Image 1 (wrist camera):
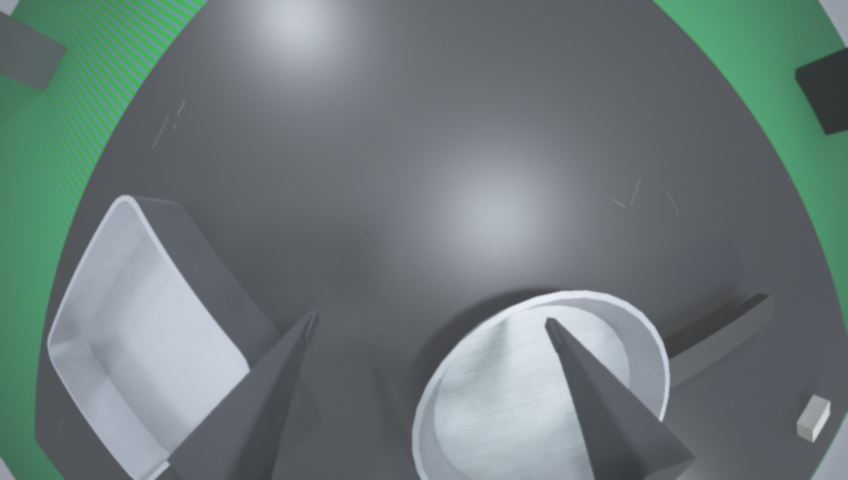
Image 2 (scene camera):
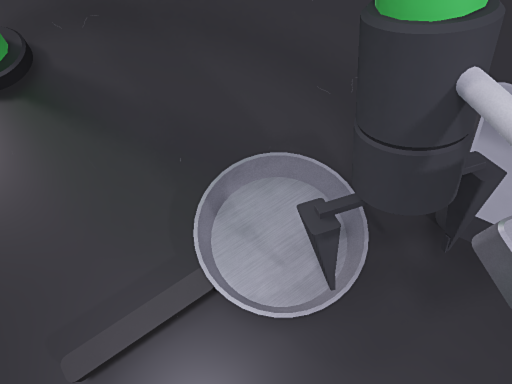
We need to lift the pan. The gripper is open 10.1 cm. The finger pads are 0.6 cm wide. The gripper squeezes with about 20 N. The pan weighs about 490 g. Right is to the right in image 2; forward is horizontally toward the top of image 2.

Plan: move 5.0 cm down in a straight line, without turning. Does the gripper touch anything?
Yes
